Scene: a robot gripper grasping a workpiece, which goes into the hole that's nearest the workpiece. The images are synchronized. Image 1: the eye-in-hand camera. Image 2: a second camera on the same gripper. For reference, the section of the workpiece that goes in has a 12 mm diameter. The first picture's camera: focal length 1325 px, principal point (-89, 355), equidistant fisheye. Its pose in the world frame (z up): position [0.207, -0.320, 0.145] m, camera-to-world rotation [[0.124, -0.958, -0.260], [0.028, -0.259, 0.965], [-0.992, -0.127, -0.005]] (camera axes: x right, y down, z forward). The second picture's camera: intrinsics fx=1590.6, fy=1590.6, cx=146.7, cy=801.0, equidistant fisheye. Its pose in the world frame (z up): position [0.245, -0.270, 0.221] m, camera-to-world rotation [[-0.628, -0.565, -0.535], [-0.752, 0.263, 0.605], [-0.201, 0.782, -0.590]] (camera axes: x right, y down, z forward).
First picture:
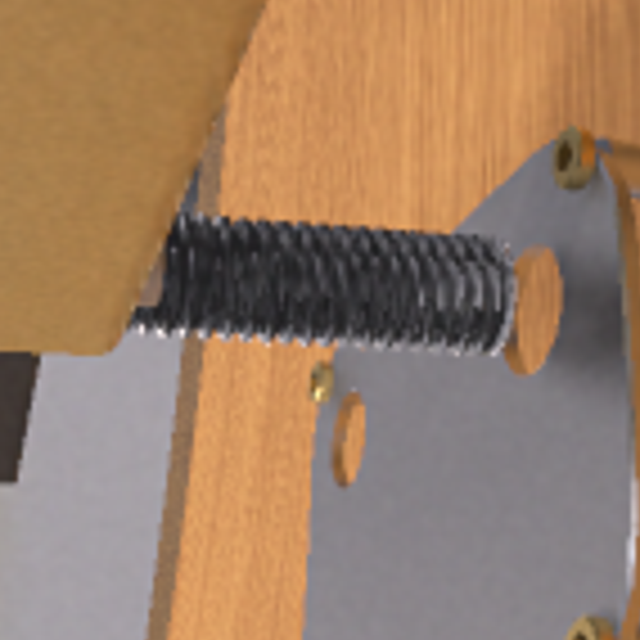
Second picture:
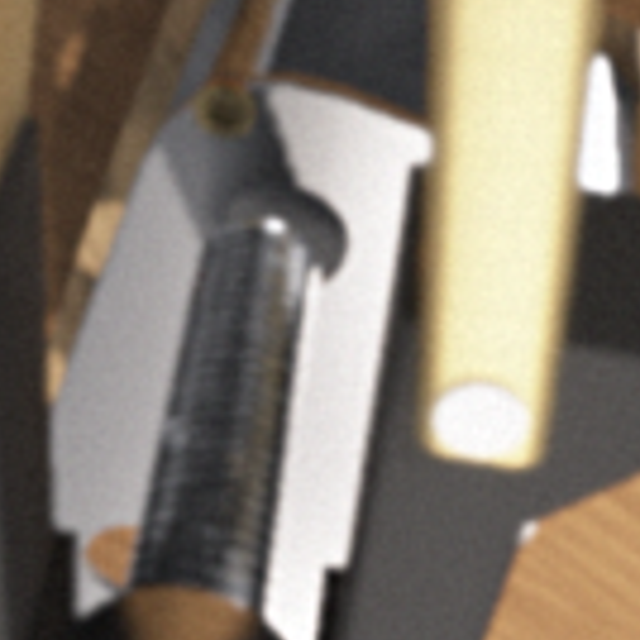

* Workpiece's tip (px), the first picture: (493, 297)
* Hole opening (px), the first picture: (529, 310)
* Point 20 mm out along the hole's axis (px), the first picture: (337, 280)
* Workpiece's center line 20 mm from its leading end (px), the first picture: (299, 283)
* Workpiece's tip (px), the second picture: (258, 263)
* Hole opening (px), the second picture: (286, 238)
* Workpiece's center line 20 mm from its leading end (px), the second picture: (234, 395)
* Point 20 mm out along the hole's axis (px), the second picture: (255, 355)
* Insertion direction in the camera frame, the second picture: [0.20, -0.78, 0.59]
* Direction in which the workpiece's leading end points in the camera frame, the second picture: [0.16, -0.82, 0.55]
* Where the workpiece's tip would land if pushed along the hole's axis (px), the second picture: (263, 248)
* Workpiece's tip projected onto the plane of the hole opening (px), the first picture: (519, 301)

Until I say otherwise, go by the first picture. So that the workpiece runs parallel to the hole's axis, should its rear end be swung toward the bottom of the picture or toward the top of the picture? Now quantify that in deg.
4° up

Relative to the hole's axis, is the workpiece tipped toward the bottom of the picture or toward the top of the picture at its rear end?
Down

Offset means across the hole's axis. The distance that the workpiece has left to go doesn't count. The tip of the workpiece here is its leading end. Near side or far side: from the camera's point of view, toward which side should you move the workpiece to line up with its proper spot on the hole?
Near side

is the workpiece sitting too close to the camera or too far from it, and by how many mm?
too far from the camera, 3 mm

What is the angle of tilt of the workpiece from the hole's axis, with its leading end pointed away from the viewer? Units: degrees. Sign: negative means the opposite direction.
-1

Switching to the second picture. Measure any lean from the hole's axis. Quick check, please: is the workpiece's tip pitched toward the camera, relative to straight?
Yes

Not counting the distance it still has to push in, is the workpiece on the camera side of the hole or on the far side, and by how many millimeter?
On the far side, 2 mm.

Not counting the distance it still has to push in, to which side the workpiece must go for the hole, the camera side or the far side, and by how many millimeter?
To the camera side, 2 mm.
